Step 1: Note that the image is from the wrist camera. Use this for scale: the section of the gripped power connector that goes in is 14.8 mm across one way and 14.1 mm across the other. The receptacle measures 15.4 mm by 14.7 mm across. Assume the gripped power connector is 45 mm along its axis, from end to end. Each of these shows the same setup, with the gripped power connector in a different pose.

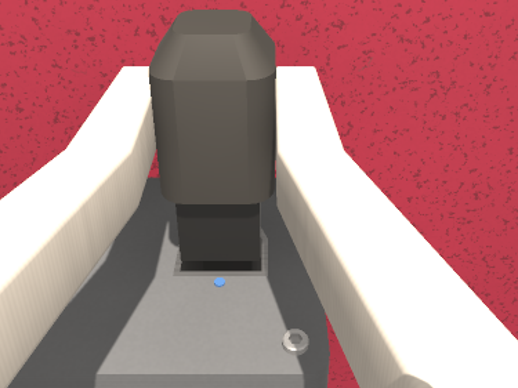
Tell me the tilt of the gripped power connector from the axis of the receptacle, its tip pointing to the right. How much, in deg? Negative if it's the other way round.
0

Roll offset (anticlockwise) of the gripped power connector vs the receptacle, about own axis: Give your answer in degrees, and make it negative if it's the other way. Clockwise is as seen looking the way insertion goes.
0

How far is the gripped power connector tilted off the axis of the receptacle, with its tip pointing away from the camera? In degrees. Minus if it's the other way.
0

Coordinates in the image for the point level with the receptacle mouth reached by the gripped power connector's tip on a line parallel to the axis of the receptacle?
(223, 244)

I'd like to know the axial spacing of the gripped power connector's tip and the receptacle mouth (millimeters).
2.1 mm

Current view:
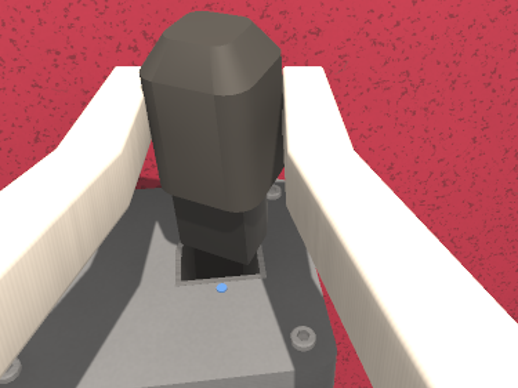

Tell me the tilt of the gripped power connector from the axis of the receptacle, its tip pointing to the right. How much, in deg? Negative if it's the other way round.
3

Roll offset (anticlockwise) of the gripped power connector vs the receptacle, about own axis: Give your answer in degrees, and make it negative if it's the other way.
-32

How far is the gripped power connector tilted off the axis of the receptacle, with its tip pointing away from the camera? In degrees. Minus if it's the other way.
3

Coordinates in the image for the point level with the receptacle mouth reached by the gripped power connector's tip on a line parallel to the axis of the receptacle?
(231, 250)

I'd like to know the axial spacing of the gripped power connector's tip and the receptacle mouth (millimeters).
5.5 mm

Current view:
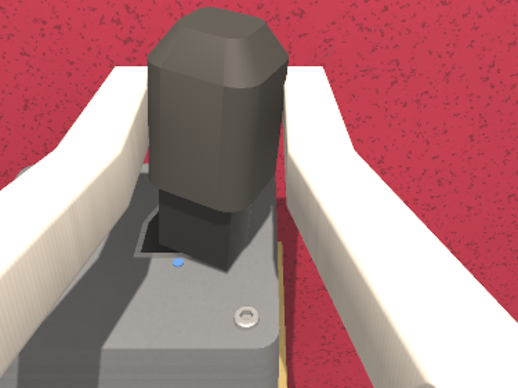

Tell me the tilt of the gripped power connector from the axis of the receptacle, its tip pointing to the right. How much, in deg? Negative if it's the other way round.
-5

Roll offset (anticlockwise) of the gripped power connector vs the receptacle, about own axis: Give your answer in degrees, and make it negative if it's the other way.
-24

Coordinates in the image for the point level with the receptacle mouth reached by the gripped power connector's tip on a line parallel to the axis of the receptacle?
(210, 240)

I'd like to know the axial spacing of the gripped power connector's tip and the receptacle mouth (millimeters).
1.2 mm

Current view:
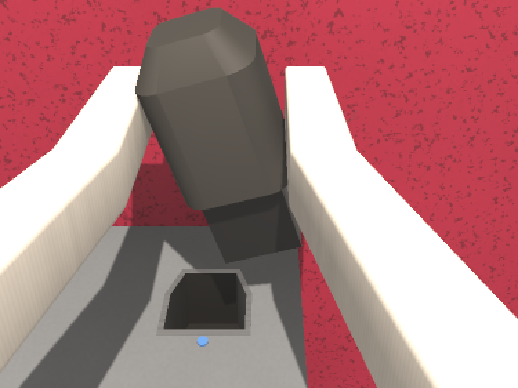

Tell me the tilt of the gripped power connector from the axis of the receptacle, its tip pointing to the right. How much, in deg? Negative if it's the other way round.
16

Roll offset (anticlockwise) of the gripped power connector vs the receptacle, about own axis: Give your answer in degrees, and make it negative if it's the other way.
0

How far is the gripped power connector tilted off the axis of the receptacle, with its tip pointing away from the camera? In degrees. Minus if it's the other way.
1

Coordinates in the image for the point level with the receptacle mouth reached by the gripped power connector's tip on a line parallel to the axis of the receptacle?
(263, 281)

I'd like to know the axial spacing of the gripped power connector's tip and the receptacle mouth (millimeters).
13.5 mm

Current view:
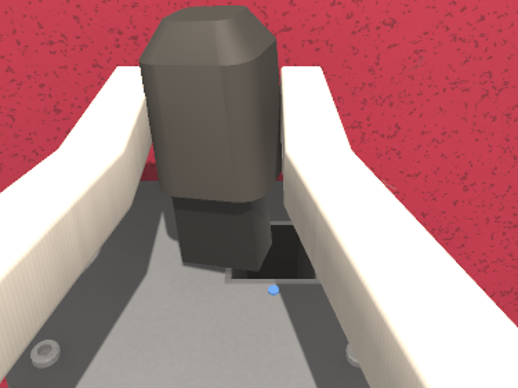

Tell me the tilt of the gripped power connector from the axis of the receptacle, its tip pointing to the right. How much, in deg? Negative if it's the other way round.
4

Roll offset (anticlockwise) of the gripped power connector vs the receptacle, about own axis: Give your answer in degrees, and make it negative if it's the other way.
-17

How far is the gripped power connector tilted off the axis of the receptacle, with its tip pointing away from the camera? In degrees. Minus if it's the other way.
-8

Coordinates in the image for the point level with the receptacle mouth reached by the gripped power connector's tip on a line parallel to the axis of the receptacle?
(233, 251)

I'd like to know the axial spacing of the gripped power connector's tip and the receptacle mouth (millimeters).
1.7 mm

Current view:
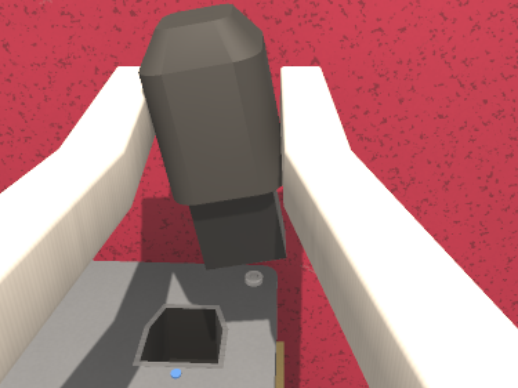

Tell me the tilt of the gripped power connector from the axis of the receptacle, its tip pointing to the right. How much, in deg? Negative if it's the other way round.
10

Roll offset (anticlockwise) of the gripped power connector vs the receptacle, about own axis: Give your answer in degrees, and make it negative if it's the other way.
2

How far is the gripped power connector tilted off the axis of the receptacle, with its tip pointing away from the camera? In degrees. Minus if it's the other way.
-2

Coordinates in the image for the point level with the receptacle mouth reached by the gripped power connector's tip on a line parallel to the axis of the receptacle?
(248, 334)

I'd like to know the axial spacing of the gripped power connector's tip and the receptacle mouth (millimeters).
23.2 mm

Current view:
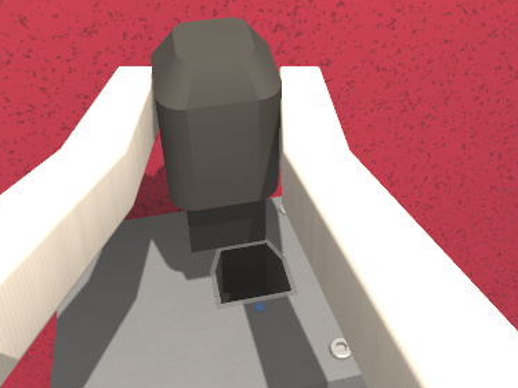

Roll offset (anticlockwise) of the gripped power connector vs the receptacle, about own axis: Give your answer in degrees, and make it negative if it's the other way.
-1

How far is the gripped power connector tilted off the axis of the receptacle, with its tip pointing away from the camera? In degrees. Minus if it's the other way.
8

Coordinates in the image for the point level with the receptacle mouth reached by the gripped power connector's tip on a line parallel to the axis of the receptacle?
(226, 274)

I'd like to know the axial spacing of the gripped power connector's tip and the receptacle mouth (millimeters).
16.7 mm

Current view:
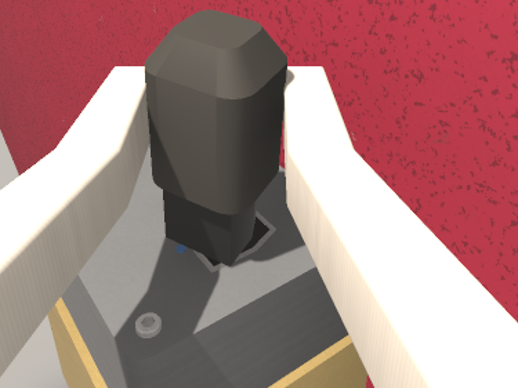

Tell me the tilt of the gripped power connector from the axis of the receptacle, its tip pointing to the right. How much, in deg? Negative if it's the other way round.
-2

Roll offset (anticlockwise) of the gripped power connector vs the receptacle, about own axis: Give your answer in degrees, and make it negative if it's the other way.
27

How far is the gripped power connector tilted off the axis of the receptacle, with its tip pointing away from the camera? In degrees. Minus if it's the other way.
5

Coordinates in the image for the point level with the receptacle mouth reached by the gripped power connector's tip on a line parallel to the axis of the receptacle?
(216, 233)

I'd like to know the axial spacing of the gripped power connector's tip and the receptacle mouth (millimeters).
1.1 mm
